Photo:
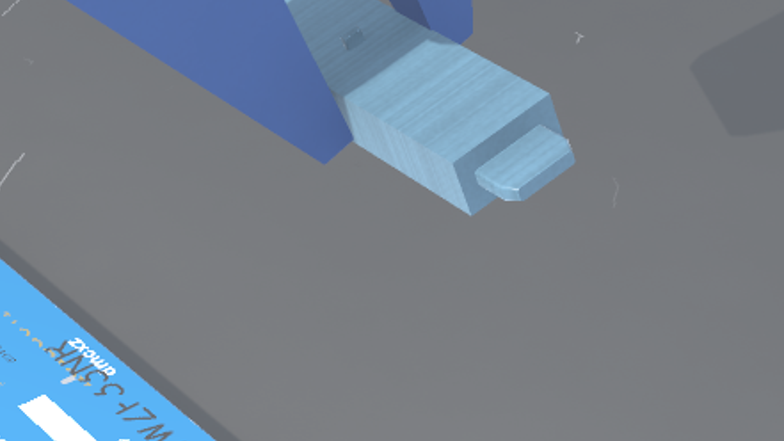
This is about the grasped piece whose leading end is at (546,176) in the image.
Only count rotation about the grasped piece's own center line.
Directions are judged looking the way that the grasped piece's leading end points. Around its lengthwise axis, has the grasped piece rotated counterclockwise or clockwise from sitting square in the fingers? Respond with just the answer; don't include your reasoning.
counterclockwise

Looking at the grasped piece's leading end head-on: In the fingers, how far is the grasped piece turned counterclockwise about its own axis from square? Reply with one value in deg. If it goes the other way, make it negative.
-8

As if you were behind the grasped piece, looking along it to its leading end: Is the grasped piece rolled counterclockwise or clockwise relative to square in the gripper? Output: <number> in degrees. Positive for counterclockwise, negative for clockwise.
8
